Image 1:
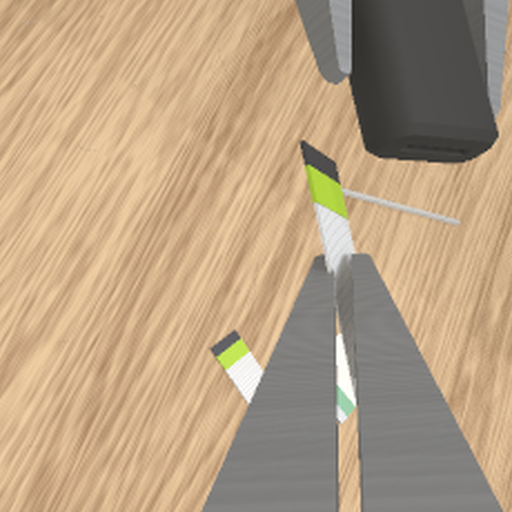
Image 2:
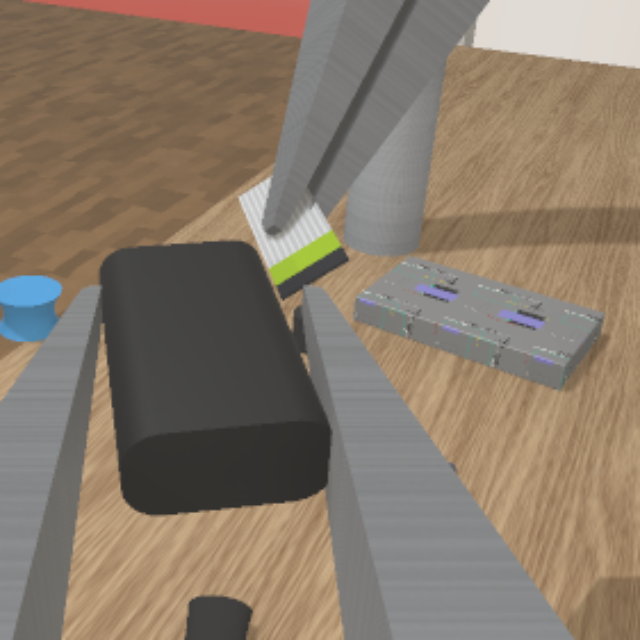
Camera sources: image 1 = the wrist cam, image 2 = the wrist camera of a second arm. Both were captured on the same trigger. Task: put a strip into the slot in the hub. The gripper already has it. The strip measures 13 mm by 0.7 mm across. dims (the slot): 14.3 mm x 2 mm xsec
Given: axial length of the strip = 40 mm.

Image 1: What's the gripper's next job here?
Roll the strip 32.0 deg counterclockwise, as seen from its rear end. Shift the strip 19 mm right and 13 mm farther from the camera. Then slide it straight in.
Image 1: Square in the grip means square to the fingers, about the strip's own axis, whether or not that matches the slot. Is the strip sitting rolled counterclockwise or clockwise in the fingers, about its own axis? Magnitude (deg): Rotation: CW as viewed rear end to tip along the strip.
counterclockwise, 21.7 deg
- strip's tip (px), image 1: (318, 152)
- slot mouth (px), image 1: (436, 150)
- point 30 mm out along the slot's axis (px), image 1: (478, 318)
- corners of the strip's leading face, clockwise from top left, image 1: (299, 141), (303, 140), (335, 162), (332, 163)
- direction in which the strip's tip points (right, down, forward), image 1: [-0.21, -0.95, 0.23]
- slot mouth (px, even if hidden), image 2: (177, 275)
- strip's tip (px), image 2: (315, 279)
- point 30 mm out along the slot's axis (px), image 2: (157, 195)
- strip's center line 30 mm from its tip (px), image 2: (276, 201)
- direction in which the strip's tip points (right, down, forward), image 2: [0.15, 0.50, -0.85]
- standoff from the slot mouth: 1 mm
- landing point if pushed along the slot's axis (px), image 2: (316, 280)
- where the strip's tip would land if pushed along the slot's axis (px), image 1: (317, 149)
